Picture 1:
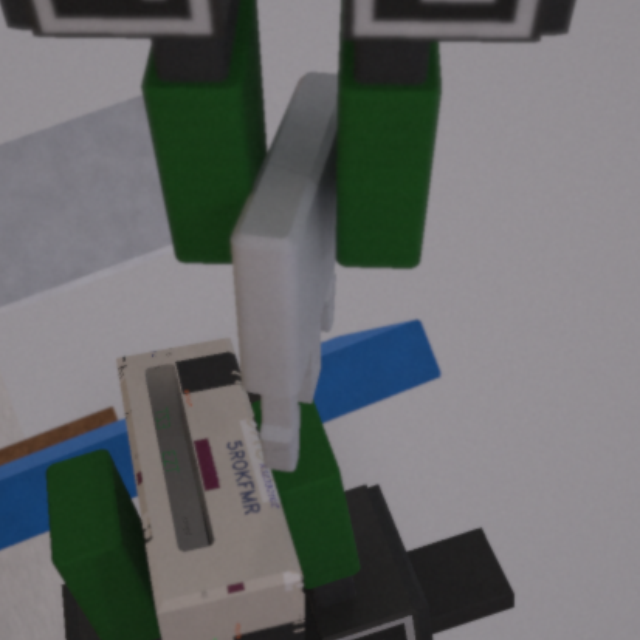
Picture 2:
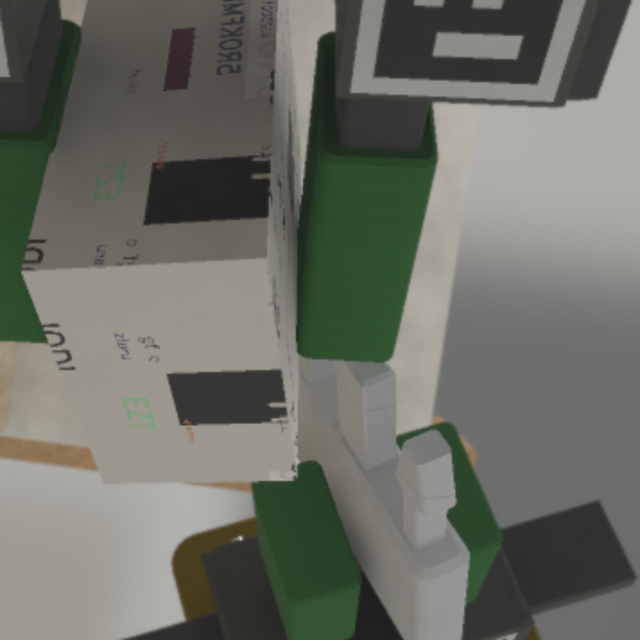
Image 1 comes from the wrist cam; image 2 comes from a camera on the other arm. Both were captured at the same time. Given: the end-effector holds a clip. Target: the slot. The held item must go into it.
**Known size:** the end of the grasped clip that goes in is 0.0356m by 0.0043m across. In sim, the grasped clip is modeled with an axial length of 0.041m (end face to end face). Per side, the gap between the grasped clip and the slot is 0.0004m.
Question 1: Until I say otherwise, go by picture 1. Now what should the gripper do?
Twist the clip 26° counterclockwise, as seen from its rear end. Shift the clip 19.3 mm left and 3.8 mm toward the camera. Then guide it straight in.

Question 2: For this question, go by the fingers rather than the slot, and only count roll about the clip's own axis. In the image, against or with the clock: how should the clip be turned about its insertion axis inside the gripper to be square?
against the clock
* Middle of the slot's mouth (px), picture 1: (176, 448)
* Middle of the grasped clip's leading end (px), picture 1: (302, 386)
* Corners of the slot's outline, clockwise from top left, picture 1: (143, 368), (174, 362), (215, 544), (178, 553)
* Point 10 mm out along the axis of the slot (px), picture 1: (169, 402)
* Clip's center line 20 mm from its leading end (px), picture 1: (300, 282)
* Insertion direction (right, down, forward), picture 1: [0.02, 0.76, 0.65]
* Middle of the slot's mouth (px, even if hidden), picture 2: (187, 319)
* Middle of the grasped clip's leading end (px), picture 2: (364, 357)
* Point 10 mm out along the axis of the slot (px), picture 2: (200, 374)
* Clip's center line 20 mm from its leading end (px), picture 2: (368, 456)
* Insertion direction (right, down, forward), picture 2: [-0.15, -0.63, -0.76]
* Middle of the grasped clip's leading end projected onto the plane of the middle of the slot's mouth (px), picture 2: (362, 317)
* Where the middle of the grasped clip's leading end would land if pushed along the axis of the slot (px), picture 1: (302, 417)

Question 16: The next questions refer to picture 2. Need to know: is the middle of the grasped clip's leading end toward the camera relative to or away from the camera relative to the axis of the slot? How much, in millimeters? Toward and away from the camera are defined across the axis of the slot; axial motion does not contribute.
3.4 mm toward
